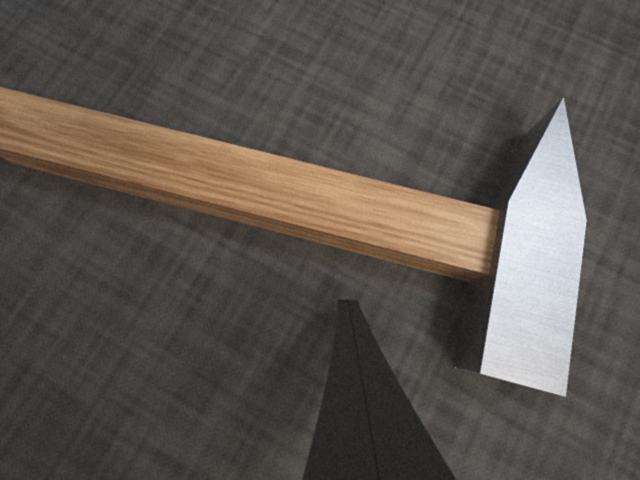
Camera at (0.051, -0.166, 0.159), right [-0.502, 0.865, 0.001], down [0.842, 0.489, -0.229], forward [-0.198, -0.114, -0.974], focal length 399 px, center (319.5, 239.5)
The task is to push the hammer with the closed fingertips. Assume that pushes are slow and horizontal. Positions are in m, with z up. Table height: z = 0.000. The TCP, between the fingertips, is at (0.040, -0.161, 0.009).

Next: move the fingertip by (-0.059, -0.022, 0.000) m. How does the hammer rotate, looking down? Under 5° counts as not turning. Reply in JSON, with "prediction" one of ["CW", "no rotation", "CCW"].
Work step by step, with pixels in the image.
The push goes from (346, 314) to (369, 158).
In the image, it goes mostly up.
The center of mass is at (486, 254). Projected to the push's height, it's at (482, 256).
The push's line passes left of the center of mass.
Pushing up, left of the center of mass, turns it clockwise.
Answer: {"prediction": "CW"}
